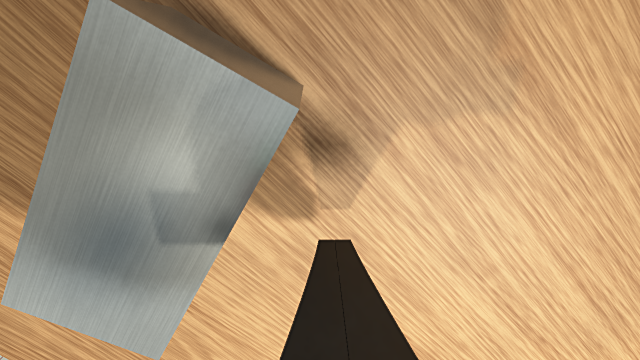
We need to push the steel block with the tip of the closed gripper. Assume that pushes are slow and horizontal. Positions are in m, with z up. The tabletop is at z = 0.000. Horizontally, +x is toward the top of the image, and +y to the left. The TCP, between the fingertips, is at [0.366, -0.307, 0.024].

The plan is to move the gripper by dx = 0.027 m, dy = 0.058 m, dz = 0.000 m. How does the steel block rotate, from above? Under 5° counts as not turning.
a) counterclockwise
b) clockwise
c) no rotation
c
